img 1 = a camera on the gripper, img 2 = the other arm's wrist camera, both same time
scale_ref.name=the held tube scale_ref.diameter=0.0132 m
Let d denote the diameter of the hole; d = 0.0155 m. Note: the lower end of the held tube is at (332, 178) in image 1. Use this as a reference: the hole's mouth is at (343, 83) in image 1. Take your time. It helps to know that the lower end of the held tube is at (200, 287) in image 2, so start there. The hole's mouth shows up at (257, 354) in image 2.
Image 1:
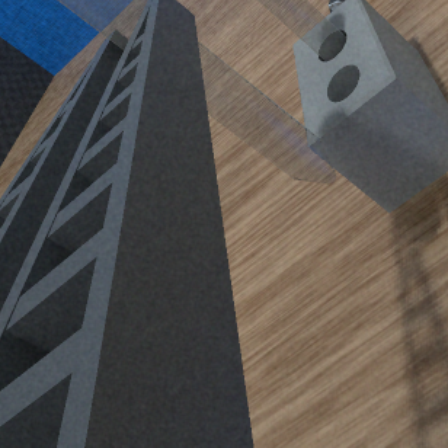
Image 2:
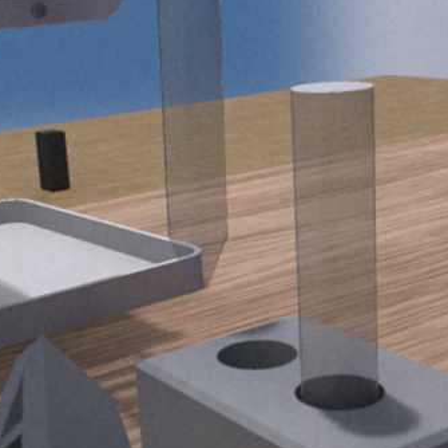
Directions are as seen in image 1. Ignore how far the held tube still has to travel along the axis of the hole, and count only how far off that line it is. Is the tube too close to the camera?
Yes.
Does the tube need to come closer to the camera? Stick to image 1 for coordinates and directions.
No.
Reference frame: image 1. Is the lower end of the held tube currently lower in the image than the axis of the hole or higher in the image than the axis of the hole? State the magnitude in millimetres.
Lower, 25 mm
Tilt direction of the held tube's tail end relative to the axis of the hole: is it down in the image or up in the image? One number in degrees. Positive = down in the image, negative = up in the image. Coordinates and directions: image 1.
1
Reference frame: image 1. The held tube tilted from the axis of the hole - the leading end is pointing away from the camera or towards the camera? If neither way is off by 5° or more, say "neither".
neither
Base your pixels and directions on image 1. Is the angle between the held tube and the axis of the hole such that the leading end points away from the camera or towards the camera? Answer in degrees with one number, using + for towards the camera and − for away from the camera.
1
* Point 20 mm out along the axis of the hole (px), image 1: (305, 49)
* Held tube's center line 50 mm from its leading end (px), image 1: (206, 80)
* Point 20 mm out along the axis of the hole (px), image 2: (252, 253)
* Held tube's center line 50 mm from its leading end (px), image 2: (191, 60)
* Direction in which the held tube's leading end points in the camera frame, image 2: [0.03, 0.96, 0.27]
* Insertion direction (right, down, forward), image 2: [0.06, 0.96, 0.27]
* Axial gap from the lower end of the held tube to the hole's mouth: 3 mm
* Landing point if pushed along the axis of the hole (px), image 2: (200, 298)
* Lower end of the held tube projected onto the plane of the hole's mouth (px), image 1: (338, 183)
